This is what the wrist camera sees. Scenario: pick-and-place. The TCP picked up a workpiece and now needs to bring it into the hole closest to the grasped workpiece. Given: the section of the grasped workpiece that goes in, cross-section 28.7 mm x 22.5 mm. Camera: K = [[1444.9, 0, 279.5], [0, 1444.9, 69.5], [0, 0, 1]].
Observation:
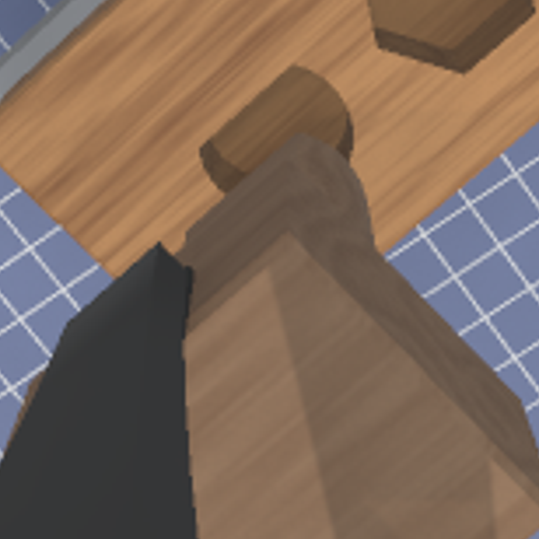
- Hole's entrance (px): [275, 138]
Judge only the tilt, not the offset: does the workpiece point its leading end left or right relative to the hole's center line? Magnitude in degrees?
0°
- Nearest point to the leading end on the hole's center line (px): [276, 216]
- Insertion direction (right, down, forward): [0.00, -0.24, 0.97]
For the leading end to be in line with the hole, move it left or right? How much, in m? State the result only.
Left, 0.0002 m
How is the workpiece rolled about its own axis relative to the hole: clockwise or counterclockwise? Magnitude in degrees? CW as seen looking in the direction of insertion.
0°
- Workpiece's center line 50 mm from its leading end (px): [276, 349]
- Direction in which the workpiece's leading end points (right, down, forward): [0.00, -0.23, 0.97]
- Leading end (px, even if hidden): [277, 215]
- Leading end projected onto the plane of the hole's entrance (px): [276, 138]
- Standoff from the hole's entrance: 0.0429 m
